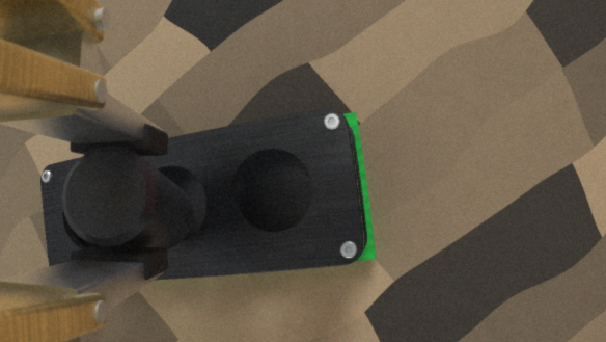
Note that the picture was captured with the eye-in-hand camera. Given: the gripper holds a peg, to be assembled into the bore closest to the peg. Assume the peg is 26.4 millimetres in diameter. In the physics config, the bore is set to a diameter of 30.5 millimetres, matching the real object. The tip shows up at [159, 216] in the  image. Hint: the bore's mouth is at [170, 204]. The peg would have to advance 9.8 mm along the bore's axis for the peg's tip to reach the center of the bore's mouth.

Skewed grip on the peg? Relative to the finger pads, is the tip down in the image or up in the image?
Down

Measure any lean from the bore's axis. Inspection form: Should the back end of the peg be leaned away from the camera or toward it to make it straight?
The back end should be leaned 15° away from the camera.

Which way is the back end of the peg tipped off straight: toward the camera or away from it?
The back end is tipped toward the camera.

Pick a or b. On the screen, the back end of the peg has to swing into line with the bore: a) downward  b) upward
a

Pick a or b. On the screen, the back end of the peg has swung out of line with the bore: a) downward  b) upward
b

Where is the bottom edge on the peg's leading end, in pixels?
[159, 245]

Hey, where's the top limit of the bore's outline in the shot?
[169, 165]

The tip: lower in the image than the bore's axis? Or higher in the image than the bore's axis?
Lower

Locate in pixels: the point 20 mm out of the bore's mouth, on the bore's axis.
[144, 204]

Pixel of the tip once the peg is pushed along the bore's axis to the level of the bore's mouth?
[171, 215]

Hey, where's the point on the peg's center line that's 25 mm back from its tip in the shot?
[139, 208]
